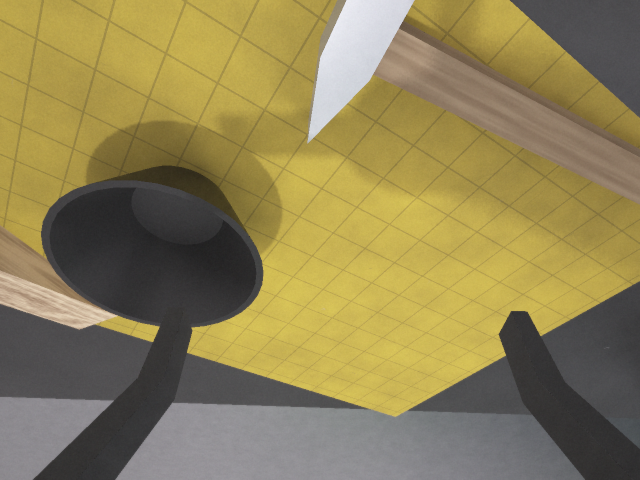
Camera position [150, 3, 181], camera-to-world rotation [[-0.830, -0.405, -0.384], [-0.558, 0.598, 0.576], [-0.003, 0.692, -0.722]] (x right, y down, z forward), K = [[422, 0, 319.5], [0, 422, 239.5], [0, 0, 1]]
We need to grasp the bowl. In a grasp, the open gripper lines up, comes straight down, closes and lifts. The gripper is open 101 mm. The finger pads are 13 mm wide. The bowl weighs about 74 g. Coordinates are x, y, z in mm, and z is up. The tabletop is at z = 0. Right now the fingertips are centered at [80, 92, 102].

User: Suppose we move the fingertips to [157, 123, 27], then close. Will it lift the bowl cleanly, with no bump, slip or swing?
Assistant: No

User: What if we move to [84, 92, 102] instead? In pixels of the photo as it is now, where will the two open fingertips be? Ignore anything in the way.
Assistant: [178, 316] and [497, 319]

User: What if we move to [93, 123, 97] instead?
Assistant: [126, 338] and [406, 341]
